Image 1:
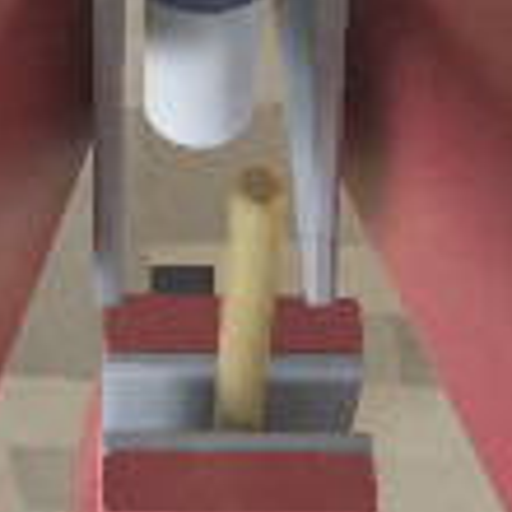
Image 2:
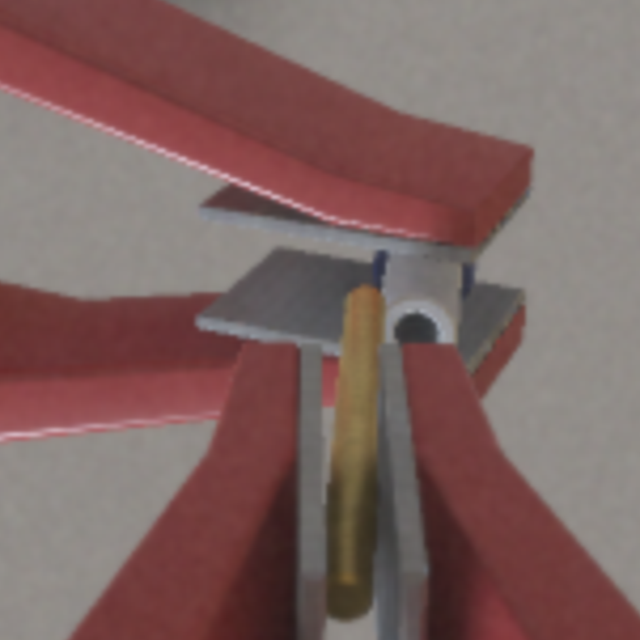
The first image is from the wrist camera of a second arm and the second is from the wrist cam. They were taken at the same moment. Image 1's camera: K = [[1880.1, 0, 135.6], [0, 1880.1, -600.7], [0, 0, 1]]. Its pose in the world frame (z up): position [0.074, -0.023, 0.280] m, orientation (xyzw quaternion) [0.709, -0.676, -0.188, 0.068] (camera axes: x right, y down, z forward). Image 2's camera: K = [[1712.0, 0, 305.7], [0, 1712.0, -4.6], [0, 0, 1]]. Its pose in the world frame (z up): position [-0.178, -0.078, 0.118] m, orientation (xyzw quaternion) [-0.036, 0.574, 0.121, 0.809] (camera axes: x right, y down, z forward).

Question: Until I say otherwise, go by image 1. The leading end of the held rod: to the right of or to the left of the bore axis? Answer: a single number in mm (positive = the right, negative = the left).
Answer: 5
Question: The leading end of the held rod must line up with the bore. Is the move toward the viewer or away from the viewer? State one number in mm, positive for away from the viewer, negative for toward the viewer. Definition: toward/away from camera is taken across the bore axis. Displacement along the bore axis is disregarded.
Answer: 5
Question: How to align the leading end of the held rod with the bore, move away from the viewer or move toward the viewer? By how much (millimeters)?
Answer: away, 5 mm
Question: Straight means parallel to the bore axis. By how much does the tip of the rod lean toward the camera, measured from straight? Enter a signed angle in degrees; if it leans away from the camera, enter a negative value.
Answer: 3°
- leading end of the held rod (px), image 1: (260, 185)
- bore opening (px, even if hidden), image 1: (199, 102)
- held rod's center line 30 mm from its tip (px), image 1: (239, 393)
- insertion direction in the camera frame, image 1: [0.00, -0.84, -0.54]
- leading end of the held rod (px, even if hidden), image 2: (366, 303)
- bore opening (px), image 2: (416, 334)
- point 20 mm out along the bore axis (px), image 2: (405, 431)
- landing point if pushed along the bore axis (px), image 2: (368, 290)
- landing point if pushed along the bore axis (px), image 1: (261, 160)
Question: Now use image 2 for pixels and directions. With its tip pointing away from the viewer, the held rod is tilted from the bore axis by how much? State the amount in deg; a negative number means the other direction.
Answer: -1
